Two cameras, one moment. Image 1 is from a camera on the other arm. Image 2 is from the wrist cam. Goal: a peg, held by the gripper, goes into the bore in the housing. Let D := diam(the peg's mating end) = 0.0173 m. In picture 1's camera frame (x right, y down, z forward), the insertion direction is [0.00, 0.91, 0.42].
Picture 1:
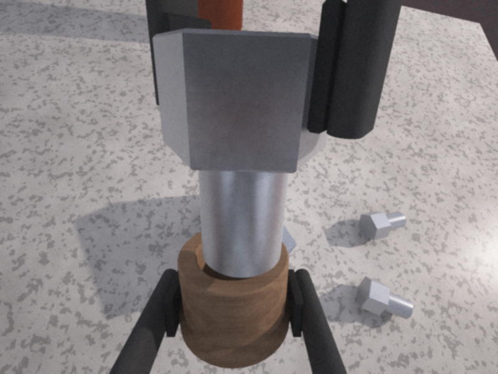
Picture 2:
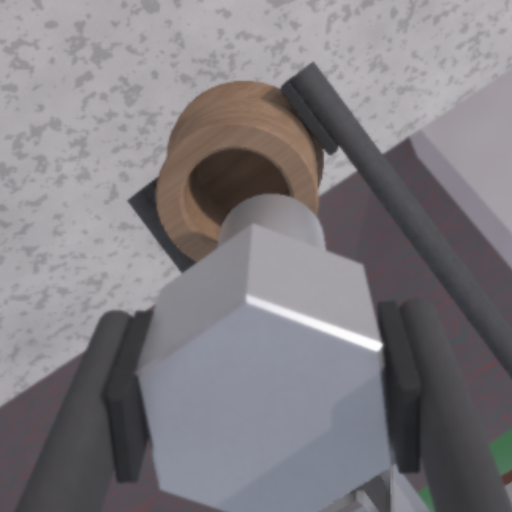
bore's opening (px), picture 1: (233, 252)
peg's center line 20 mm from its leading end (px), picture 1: (243, 169)
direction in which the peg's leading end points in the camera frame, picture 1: [-0.03, 0.91, 0.42]
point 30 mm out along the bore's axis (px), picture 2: (216, 297)
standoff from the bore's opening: 5.8 mm
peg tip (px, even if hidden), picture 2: (271, 240)
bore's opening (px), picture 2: (236, 201)
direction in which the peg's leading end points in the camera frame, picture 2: [0.01, -0.26, 0.97]
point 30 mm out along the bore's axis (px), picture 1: (230, 138)
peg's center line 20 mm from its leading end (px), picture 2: (269, 306)
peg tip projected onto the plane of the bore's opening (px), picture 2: (272, 224)
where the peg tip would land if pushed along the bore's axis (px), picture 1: (241, 272)
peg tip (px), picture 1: (241, 252)
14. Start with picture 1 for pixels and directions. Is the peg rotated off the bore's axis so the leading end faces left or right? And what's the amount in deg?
1.9° left
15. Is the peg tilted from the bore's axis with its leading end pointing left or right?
left
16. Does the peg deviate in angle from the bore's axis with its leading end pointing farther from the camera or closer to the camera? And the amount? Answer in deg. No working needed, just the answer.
0.3° farther
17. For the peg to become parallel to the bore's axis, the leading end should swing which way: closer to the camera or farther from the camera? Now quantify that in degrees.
0.3° closer
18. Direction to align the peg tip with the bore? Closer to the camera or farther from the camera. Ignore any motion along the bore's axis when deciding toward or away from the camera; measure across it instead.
farther
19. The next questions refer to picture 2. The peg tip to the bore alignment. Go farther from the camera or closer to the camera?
closer
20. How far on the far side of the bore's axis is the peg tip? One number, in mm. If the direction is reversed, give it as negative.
3.4
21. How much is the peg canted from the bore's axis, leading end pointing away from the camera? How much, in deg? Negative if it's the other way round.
1.2
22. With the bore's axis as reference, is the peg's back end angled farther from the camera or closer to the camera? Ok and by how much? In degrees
1.2° closer
